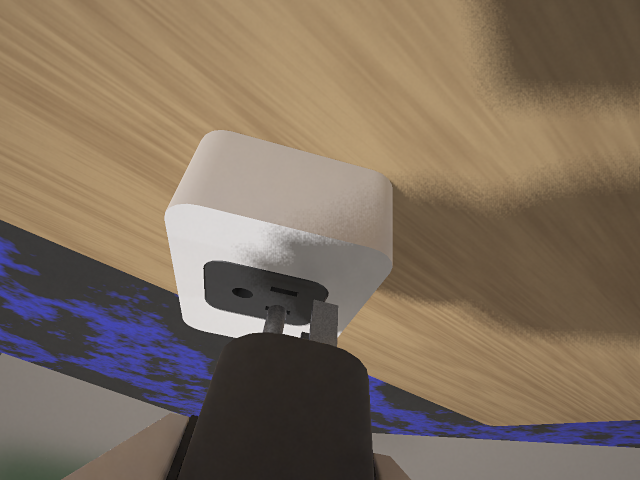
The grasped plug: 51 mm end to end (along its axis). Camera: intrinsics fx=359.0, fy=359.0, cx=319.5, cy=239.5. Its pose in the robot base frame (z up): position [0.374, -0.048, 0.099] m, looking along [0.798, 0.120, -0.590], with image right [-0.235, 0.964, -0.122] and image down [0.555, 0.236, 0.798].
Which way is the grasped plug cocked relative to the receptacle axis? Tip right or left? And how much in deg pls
0°

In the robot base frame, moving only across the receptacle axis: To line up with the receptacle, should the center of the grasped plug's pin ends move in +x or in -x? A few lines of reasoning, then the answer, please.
Move right ≈ -10.6 mm, along [-0.06, 1.00, 0.00]
Move away from the camera ≈ 6.6 mm, along [1.00, 0.06, 0.00]
x: -10.6 × -0.06 + 6.6 × 1.0 = 7.2 mm
Answer: +x

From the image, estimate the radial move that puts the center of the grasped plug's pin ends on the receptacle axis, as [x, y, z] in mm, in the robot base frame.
[7.2, -10.2, 0.0]

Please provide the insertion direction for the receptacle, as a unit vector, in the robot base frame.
[0.00, 0.00, -1.00]

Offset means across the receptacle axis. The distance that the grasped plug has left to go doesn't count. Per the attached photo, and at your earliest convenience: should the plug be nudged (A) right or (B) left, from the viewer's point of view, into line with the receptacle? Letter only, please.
B

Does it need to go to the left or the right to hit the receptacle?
left

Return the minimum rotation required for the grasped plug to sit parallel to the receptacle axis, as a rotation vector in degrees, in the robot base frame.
[-1, 18, 0]

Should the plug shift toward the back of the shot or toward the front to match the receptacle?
Toward the back

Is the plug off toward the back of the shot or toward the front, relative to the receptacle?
Toward the front

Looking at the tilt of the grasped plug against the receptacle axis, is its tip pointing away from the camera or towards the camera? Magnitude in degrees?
away, 18°

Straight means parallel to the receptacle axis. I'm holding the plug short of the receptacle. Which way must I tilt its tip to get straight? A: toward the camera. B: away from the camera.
A

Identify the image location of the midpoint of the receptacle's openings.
[263, 297]

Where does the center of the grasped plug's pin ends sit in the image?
[299, 315]

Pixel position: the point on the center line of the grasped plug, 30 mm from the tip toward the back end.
[282, 433]

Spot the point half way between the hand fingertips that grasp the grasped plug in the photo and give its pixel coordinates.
[278, 449]

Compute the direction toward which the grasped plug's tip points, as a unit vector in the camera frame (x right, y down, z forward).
[0.06, -0.58, 0.81]

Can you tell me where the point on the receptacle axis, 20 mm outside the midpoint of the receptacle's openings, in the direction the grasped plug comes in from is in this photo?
[245, 369]

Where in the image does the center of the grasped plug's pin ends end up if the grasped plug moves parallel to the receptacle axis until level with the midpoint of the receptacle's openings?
[303, 294]

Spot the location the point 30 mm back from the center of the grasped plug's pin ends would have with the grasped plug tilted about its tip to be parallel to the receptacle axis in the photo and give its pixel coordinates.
[277, 447]
